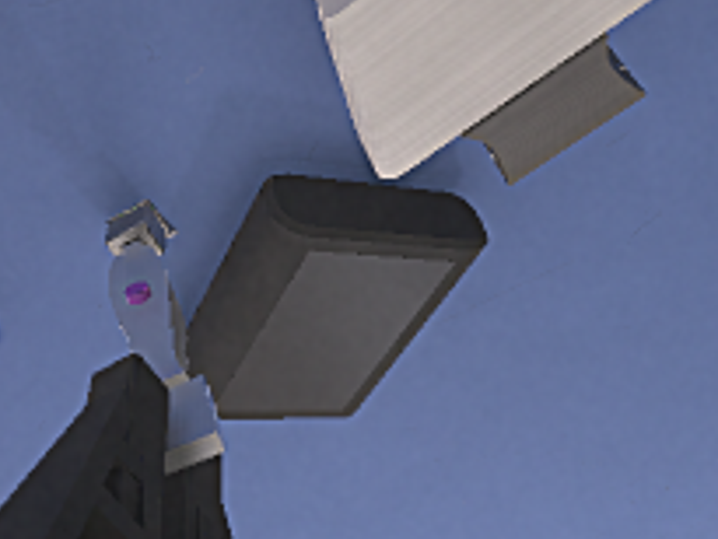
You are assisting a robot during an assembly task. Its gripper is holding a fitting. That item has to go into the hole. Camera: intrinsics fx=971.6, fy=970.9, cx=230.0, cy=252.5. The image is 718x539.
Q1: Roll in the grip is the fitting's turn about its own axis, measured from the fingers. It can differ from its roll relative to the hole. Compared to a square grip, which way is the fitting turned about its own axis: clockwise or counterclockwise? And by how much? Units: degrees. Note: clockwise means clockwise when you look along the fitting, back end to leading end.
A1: Hard to tell from this view: somewhere between 42.0 degrees clockwise and 0.0 degrees. I'd look again from closer, or from another side.
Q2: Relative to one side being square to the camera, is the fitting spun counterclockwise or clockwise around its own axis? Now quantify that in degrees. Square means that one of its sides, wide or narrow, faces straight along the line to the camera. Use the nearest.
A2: Can't tell exactly from this view: probably between 18.0 degrees clockwise and 24.0 degrees counterclockwise. I'd look again from closer, or from another side.
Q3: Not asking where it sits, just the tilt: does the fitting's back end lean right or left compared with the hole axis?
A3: Right
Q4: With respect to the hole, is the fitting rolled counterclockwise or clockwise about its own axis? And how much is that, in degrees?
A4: Unclear from this view: somewhere between 29.0 degrees clockwise and 13.0 degrees counterclockwise. I'd look again from closer, or from another side.
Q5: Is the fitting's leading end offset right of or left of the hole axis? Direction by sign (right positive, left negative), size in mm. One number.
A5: 0.0
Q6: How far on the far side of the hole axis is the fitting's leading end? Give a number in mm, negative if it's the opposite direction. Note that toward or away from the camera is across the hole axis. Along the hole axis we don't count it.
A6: 0.0
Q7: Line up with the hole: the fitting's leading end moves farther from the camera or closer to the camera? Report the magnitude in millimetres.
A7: 0.0 mm
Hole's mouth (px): (134, 248)
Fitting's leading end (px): (134, 249)
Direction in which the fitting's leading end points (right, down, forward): [-0.19, -0.44, 0.88]
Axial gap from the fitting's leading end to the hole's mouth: 0.6 mm
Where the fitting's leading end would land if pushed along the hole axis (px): (134, 248)
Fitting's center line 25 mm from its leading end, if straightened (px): (121, 316)
